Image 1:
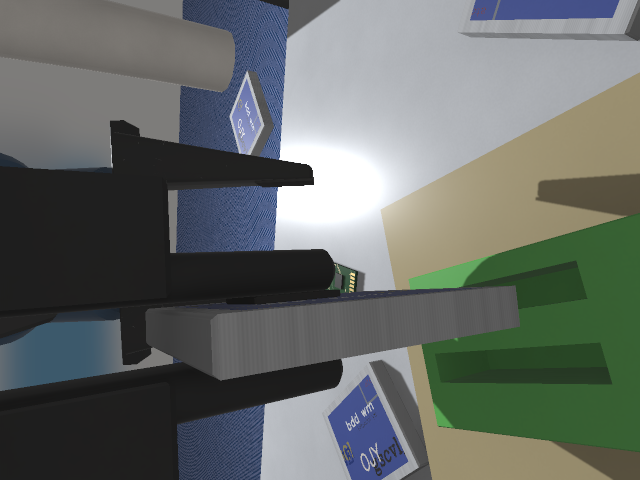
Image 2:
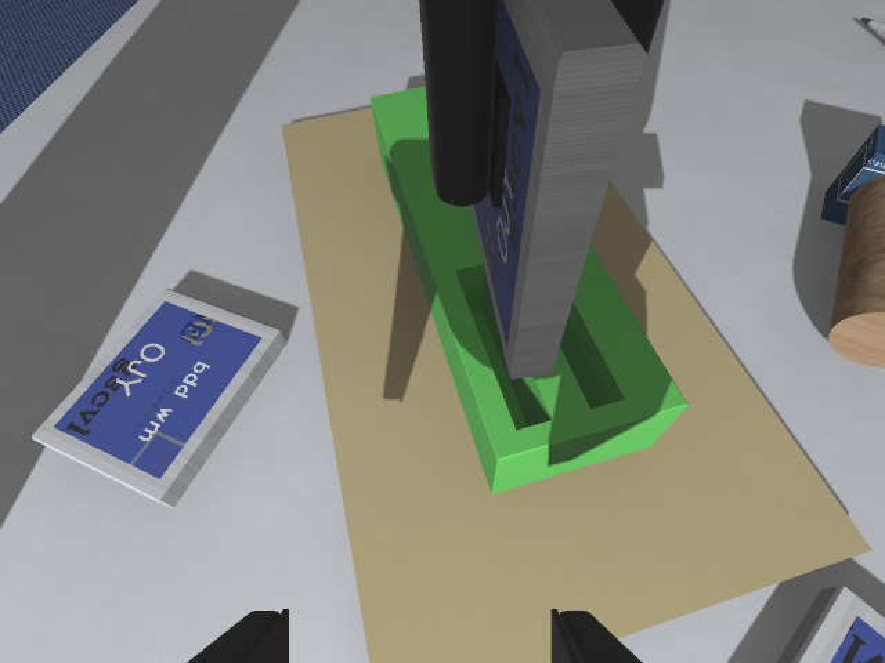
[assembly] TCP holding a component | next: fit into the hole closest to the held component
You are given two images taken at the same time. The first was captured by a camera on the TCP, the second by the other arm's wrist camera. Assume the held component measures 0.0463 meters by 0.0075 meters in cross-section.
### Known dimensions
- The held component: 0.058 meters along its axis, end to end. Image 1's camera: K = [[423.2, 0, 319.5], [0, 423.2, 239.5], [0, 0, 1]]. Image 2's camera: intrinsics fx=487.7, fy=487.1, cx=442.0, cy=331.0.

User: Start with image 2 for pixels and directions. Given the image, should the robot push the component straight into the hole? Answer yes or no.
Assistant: No. Roll the component 8.5° counterclockwise, as seen from its tail end. Then slide it straight in.
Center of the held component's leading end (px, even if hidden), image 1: [428, 304]
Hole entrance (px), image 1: [489, 296]
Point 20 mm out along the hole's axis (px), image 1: [435, 303]
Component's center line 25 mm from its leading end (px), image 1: [338, 315]
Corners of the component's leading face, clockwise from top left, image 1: [367, 293], [514, 289], [518, 322], [369, 315]
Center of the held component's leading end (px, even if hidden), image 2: [505, 279]
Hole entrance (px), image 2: [498, 337]
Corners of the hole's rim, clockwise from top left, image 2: [454, 270], [484, 263], [552, 420], [516, 430]
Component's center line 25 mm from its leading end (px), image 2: [514, 182]
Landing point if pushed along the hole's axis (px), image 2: [498, 337]
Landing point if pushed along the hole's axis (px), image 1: [490, 297]
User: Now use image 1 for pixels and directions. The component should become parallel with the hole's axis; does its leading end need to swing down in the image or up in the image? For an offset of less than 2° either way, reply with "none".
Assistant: none
